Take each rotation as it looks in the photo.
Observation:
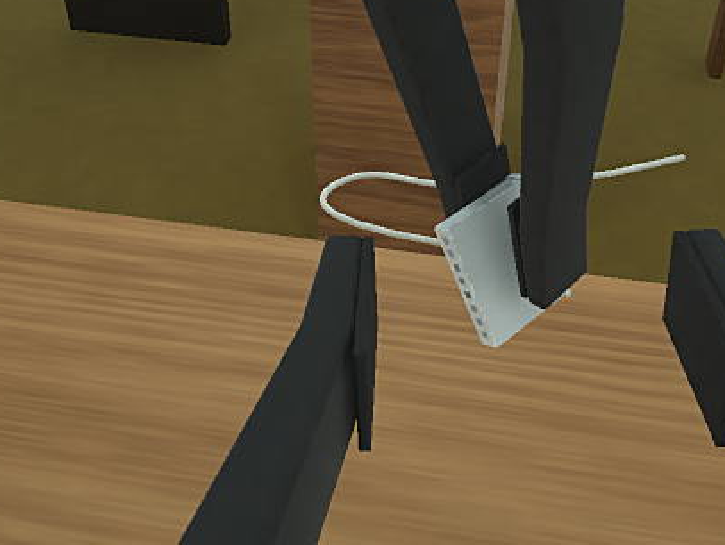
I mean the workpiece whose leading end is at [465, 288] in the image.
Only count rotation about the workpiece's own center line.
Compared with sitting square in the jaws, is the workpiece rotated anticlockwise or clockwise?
anticlockwise
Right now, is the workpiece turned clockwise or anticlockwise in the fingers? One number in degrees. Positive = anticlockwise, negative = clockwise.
+24
